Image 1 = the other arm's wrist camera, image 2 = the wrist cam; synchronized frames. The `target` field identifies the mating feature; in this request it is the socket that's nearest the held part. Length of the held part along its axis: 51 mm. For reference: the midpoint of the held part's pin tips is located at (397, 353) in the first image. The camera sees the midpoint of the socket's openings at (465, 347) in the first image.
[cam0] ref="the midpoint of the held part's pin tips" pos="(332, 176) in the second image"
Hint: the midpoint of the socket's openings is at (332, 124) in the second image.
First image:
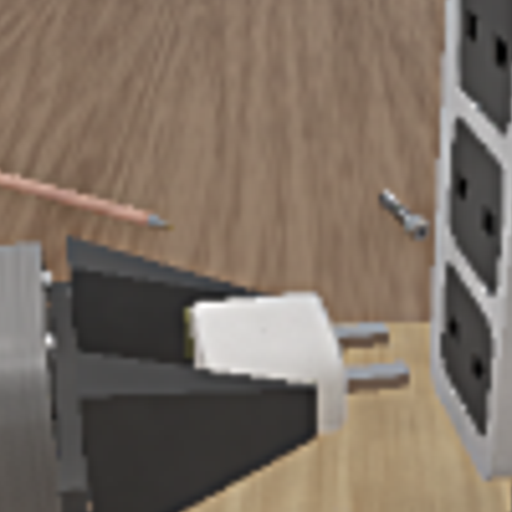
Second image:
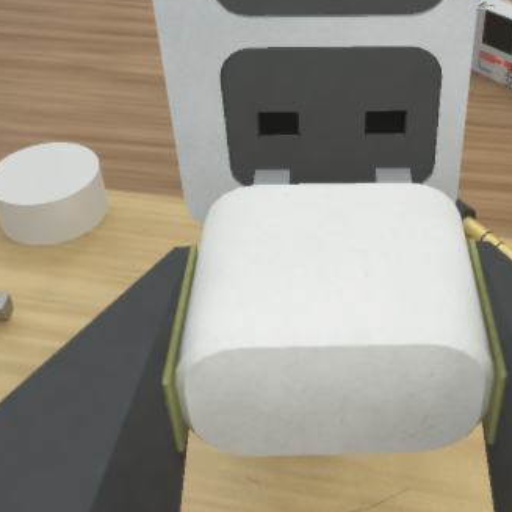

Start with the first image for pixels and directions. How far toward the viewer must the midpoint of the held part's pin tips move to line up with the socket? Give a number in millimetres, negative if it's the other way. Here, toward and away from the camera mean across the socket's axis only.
-0.3
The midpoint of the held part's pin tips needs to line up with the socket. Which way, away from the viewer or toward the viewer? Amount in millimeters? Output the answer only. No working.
away, 0.3 mm
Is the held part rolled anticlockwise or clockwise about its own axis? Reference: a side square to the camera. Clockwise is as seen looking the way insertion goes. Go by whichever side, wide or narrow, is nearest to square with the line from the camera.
clockwise
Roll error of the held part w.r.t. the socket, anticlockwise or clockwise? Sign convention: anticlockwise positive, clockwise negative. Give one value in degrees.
0
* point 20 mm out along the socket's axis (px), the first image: (392, 355)
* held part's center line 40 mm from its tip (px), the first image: (245, 368)
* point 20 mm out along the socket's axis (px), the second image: (333, 182)
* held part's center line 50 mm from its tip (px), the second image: (335, 396)
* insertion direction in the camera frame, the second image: [-0.03, -0.60, 0.80]
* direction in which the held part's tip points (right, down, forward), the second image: [-0.03, -0.60, 0.80]
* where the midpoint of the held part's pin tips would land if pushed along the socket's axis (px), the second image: (332, 122)
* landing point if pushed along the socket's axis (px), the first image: (465, 346)
